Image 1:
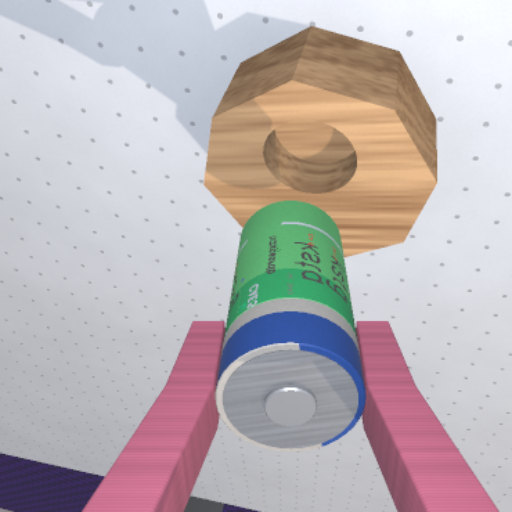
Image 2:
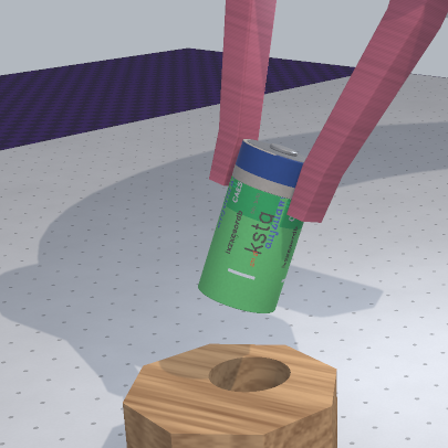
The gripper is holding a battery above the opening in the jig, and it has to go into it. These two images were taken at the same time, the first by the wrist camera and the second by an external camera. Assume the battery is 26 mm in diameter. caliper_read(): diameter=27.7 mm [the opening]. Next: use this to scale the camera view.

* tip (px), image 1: [290, 244]
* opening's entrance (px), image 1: [309, 158]
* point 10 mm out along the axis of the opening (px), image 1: [303, 181]
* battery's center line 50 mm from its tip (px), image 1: [290, 402]
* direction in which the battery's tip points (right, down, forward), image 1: [0.00, -0.43, 0.90]
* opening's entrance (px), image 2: [249, 373]
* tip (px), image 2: [236, 298]
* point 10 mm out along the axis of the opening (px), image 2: [248, 346]
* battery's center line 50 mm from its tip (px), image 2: [283, 151]
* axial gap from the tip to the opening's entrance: 28.9 mm
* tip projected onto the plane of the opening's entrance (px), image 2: [240, 378]
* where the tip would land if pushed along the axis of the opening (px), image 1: [309, 171]
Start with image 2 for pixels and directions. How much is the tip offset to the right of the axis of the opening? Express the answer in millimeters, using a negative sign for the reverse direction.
-3.2
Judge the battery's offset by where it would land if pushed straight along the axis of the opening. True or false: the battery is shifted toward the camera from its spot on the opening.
True
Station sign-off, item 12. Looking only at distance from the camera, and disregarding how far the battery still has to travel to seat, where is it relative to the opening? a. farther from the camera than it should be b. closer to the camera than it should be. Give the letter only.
b
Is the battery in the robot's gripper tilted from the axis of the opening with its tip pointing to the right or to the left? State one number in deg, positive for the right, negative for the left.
-19
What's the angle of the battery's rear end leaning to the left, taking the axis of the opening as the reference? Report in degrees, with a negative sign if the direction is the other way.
-19
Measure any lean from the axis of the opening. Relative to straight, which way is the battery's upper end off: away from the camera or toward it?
Its upper end is off away from the camera.
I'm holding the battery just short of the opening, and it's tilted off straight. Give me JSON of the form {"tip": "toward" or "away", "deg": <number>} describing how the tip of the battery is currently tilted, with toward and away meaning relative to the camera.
{"tip": "toward", "deg": 6}
